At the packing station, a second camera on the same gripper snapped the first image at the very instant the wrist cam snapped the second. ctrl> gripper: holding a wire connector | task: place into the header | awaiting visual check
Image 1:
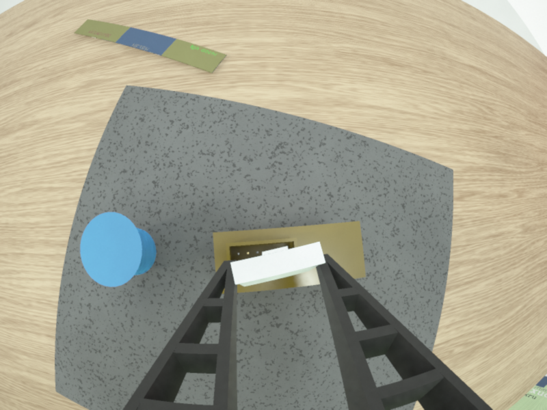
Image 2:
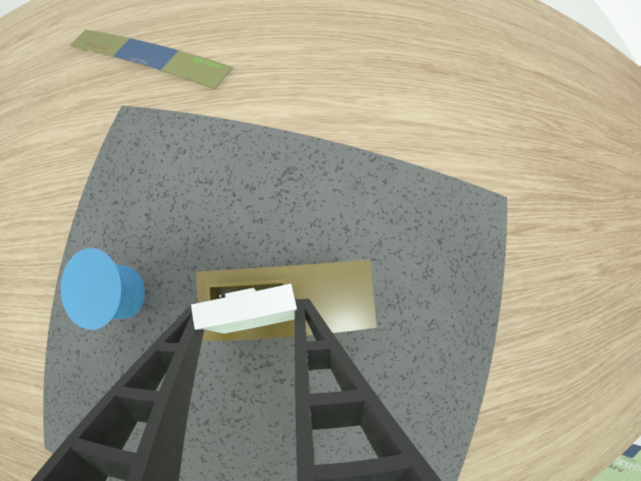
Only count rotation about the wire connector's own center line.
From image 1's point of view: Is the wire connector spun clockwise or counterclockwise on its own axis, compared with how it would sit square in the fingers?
counterclockwise
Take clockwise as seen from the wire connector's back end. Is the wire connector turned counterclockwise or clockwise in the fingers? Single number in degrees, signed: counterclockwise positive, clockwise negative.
9.6
